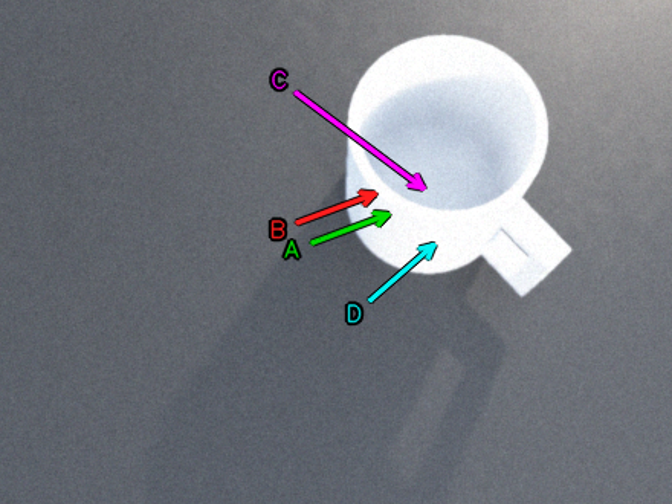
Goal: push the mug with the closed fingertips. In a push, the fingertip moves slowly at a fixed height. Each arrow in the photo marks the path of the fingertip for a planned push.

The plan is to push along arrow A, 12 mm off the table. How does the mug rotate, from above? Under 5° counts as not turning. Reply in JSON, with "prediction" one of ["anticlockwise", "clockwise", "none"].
{"prediction": "none"}

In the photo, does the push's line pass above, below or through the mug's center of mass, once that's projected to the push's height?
Through it

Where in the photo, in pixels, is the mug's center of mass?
(443, 179)

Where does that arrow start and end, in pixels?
From (312, 242) to (387, 214)
